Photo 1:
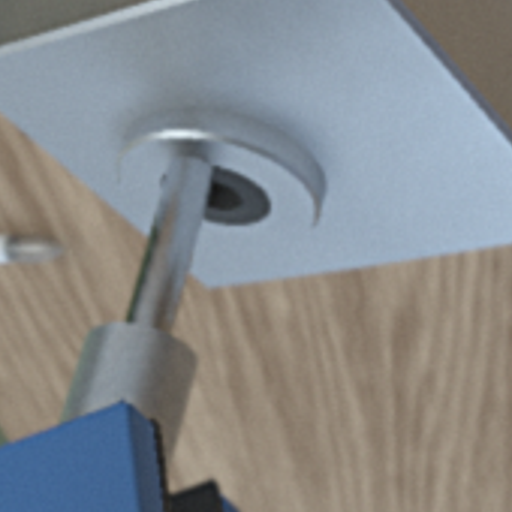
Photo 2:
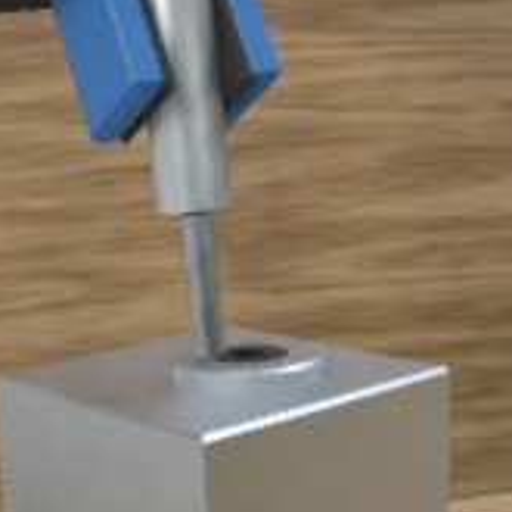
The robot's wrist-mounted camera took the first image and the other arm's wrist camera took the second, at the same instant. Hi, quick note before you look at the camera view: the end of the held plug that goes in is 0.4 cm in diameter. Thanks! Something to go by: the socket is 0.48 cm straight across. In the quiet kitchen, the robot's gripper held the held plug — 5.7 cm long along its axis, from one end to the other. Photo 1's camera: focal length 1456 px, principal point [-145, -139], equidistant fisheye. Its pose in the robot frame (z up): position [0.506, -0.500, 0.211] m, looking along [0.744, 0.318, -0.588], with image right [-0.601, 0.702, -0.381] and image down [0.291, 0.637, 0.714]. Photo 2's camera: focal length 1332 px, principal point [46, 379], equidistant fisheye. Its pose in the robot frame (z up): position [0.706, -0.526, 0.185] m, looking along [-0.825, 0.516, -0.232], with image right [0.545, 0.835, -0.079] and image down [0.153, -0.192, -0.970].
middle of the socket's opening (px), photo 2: [248, 354]
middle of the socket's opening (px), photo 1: [216, 195]
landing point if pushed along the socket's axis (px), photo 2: [210, 360]
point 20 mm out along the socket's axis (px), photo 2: [240, 190]
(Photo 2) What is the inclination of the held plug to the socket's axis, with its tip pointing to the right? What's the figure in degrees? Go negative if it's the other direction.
3
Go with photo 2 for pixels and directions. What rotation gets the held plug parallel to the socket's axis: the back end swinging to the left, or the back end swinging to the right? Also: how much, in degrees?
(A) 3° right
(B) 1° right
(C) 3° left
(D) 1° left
A
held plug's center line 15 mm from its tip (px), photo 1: [151, 318]
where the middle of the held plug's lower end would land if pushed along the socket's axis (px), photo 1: [193, 162]
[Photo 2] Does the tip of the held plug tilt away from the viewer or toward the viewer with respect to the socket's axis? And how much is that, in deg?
3° toward
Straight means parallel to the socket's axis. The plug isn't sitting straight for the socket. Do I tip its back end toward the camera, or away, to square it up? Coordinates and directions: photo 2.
Toward
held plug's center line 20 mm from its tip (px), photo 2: [193, 192]
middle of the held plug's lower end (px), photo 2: [210, 358]
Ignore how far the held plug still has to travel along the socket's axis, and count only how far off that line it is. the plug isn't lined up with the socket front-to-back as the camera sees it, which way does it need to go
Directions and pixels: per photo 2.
back, away from the camera
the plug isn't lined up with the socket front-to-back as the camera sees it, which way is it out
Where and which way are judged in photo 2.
forward, toward the camera
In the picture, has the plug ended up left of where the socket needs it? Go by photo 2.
Yes
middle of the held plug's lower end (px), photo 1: [192, 164]
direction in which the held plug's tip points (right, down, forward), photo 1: [0.34, -0.69, 0.64]
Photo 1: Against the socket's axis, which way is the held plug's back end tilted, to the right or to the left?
right
